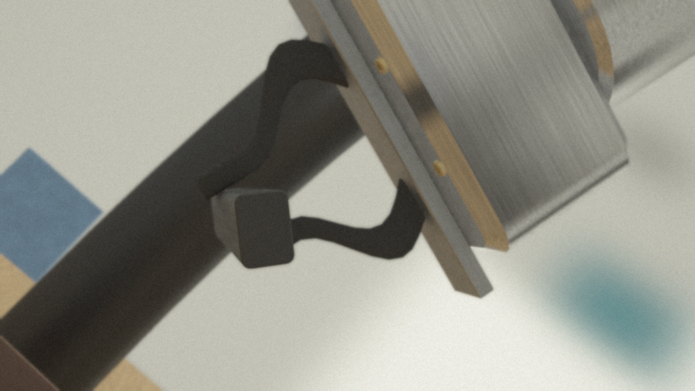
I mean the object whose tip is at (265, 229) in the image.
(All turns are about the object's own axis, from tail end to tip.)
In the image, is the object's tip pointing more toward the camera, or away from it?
Toward

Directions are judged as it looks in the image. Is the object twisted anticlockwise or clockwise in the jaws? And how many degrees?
Clockwise, 24°

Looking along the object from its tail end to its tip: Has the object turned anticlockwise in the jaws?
Yes
